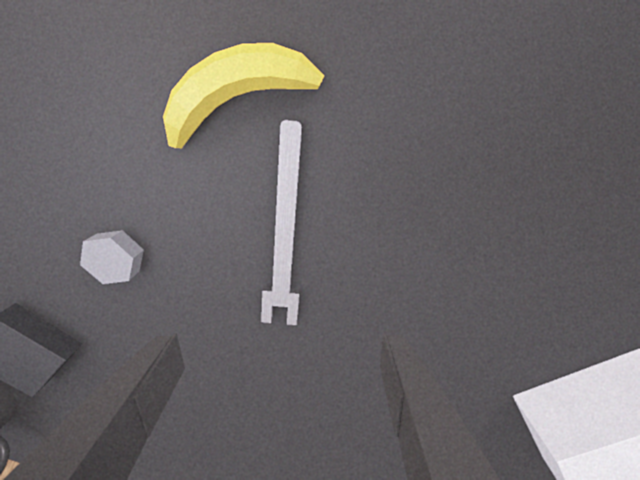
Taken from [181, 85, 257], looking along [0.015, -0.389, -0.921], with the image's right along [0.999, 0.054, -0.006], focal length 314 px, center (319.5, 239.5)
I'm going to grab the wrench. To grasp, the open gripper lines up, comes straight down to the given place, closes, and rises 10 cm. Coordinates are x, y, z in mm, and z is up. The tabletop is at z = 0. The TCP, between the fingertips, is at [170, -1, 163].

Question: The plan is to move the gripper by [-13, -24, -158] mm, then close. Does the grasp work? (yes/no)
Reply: yes

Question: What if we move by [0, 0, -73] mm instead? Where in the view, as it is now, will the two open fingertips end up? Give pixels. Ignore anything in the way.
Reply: [231, 264] and [360, 263]

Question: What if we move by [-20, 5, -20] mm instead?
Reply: [153, 306] and [329, 305]

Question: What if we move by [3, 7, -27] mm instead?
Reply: [210, 298] and [379, 297]

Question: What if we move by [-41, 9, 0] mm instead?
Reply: [67, 327] and [273, 327]

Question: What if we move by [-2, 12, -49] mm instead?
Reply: [214, 263] and [364, 262]

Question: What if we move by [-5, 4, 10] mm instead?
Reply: [154, 361] and [374, 360]

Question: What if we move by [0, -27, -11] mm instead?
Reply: [198, 380] and [369, 380]

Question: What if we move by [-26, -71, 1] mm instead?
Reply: [142, 469] and [306, 468]
